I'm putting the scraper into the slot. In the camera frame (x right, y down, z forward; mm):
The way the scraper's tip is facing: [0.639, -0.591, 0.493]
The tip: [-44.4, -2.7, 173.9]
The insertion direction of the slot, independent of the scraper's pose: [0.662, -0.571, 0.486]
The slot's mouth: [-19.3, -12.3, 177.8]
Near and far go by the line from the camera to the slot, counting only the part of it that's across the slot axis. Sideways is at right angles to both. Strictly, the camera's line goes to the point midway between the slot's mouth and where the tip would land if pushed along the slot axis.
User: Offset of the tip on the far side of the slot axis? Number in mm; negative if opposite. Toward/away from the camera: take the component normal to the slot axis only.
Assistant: 10.2

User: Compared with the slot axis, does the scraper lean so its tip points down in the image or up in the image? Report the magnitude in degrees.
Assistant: 2° up

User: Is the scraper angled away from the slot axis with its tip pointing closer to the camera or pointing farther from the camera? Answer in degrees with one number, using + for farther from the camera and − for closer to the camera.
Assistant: 1

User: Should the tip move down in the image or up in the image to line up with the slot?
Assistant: Down
